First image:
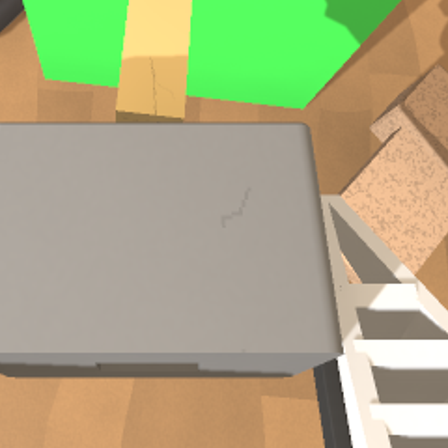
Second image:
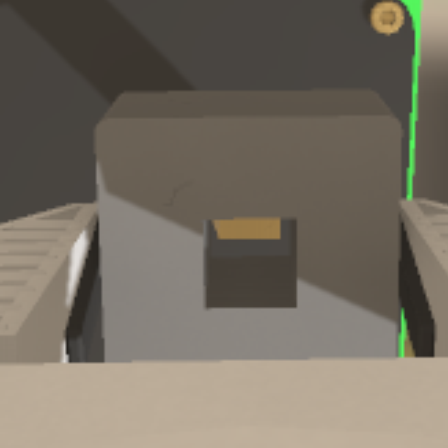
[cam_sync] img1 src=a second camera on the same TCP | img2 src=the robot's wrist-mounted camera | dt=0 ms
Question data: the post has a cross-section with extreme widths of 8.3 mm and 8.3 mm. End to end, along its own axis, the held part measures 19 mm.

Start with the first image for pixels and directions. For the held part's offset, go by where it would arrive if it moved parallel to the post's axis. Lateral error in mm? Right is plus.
0.6 mm
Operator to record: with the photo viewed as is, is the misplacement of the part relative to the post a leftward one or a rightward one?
Rightward
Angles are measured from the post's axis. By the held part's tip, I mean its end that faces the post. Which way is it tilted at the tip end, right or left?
left
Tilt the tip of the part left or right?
Right
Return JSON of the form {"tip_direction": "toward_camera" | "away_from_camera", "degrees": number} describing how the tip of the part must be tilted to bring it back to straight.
{"tip_direction": "toward_camera", "degrees": 6}
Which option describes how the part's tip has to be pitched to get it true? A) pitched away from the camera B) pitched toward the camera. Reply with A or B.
B
